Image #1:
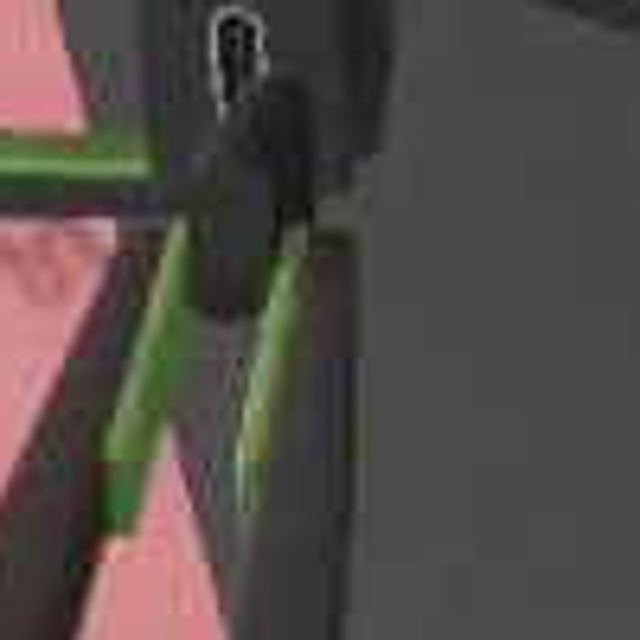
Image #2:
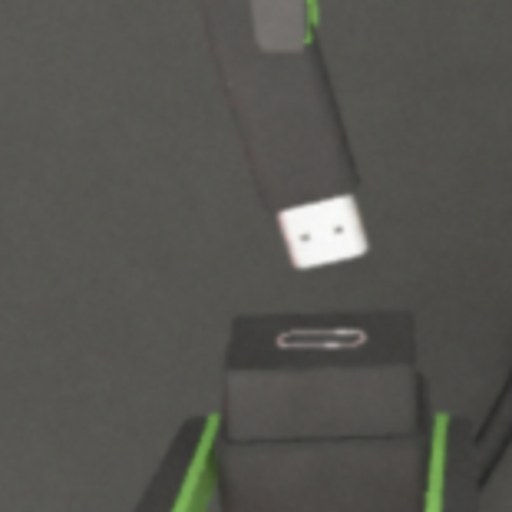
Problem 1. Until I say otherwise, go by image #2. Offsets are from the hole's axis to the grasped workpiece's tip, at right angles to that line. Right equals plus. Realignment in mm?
-2 mm

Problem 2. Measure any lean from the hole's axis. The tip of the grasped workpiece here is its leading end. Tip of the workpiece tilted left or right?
Right

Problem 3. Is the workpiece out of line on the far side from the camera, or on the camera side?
On the far side from the camera, 4 mm.

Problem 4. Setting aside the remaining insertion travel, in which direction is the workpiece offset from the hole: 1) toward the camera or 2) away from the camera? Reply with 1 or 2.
2
